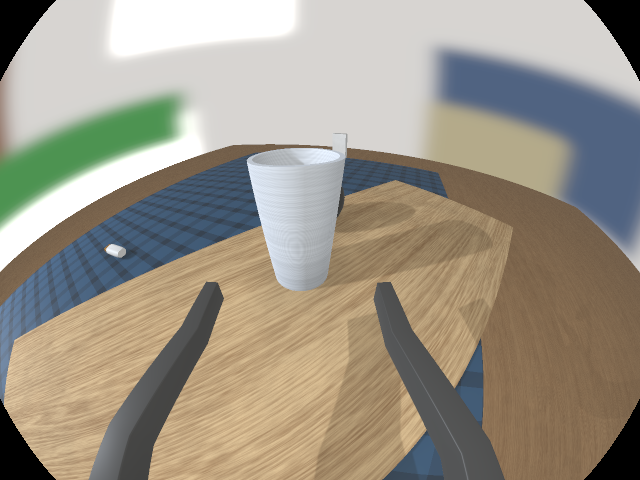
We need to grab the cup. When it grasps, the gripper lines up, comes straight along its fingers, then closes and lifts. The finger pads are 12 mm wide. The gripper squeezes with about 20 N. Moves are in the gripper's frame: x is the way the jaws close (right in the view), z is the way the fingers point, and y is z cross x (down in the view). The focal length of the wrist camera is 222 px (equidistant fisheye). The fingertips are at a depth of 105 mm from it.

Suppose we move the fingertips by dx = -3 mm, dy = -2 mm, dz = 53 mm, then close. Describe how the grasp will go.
It slips out as the fingers close.

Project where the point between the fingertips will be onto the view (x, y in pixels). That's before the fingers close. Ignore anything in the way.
(296, 232)

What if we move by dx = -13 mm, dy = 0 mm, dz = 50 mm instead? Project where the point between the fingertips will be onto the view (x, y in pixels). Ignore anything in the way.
(281, 237)

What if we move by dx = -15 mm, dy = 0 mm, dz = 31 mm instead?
(273, 255)

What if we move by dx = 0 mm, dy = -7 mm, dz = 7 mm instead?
(295, 273)
